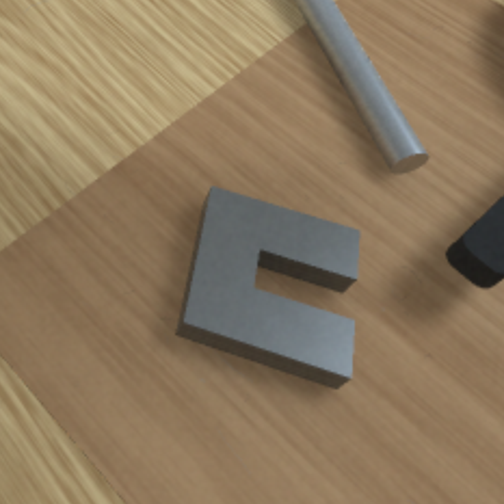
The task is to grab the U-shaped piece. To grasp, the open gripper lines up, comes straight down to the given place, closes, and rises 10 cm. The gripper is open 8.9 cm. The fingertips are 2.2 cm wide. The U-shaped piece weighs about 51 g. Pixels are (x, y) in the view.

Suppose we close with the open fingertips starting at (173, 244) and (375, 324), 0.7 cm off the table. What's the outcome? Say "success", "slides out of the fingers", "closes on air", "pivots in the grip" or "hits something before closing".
success
